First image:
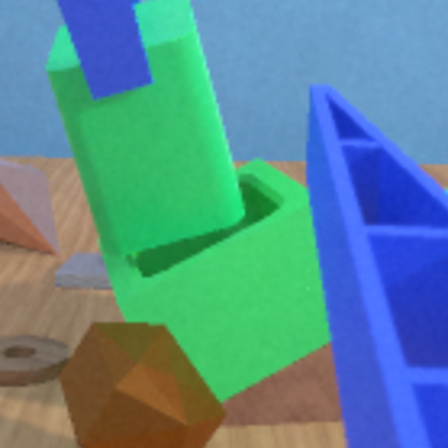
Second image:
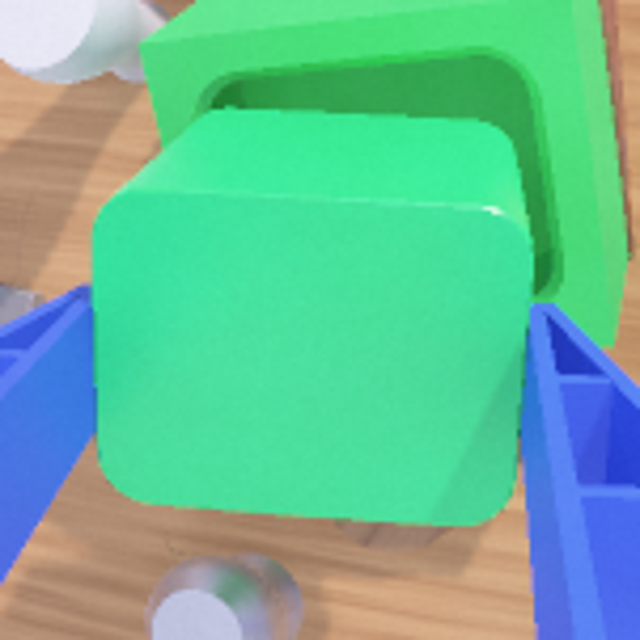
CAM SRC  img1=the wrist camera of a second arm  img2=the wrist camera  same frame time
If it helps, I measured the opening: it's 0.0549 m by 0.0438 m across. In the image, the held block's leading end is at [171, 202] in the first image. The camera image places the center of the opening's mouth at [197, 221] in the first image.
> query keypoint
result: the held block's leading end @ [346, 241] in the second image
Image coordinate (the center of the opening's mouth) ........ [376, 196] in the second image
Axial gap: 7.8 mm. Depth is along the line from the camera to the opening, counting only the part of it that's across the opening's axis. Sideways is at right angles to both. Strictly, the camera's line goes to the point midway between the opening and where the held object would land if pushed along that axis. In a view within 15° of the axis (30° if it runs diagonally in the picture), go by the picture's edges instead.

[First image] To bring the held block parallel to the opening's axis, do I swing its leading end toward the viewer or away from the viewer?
toward
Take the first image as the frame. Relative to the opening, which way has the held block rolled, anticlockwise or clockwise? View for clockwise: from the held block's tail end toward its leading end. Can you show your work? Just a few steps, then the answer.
Across its leading end, its midline runs from [105, 219] to [238, 184]
Matched to the opening, that would run from [105, 225] to [235, 179]
So it's rolled about 11° clockwise
So: clockwise
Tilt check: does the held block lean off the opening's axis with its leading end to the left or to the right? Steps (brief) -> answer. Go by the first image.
Leading end at [171, 202]
30 mm back along its center line: [145, 112]
If it were straight, that would be at [129, 114]
The difference has a component of 15.2 px to the right
At about 3.34 px/mm, that's 15.2 / 3.34 = 4.6 mm
Its tail end leans asin(4.6 / 30) = 9° that way, so its leading end points to the left
So: left
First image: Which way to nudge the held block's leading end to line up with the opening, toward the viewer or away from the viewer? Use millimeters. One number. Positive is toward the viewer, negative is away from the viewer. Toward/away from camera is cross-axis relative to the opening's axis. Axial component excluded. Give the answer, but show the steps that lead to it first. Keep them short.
The first image: leading end at [171, 202], opening at [197, 221]
The second image: leading end at [346, 241], opening at [376, 196]
Let g be the gap along the axis, d the offset away from the first image's camera, and s the offset to the right in the first image
s ≈ -4.5 mm
In the first image it looks 8.5 mm out along the axis: 0.96 g + 0.26 d = 8.5
In the second image it looks -0.4 mm across the axis (right is positive): -0.82 d - 0.58 s = -0.4
Solving: g = 7.9 mm, d = 3.7 mm
So: 3.7
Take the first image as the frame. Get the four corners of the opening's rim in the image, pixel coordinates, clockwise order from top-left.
[123, 234], [241, 173], [284, 205], [143, 279]
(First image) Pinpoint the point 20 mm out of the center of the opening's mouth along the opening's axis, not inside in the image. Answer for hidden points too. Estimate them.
[169, 162]
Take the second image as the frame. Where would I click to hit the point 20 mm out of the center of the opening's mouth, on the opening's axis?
[345, 247]
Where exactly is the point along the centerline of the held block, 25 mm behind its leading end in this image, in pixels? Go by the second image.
[331, 286]
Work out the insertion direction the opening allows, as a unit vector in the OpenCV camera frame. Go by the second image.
[0.23, -0.39, 0.89]
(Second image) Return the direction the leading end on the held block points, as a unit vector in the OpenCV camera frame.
[0.06, -0.24, 0.97]
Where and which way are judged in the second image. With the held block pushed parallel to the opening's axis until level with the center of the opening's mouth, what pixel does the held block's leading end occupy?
[358, 221]
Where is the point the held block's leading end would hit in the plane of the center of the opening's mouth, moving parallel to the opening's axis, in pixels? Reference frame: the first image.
[182, 224]
